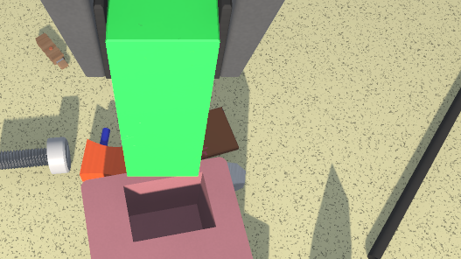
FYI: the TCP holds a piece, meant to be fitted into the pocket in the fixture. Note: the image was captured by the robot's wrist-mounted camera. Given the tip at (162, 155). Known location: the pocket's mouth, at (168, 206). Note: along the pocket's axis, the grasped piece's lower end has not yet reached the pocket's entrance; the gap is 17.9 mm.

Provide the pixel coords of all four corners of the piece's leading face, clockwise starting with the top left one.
(128, 135), (196, 135), (198, 176), (127, 176)
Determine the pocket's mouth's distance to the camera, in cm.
18.5 cm
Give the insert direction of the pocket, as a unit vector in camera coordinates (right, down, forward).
[0.00, 0.36, 0.93]
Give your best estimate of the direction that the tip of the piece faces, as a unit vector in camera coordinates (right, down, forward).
[0.00, 0.36, 0.93]
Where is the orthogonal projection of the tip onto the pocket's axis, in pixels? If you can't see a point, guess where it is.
(169, 187)
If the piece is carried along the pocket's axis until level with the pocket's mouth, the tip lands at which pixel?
(162, 176)
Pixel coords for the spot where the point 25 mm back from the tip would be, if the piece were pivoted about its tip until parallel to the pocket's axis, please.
(162, 118)
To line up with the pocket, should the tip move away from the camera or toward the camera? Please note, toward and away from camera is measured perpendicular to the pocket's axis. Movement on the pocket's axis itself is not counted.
Toward
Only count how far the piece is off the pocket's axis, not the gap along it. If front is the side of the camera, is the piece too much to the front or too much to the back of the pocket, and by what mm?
Too much to the back, 12.5 mm.
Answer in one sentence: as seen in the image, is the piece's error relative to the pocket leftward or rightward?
Its error is leftward.
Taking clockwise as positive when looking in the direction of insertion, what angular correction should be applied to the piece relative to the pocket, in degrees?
-11°
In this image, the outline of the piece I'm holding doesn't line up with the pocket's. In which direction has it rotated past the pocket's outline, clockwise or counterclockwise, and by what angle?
Clockwise, 11°.
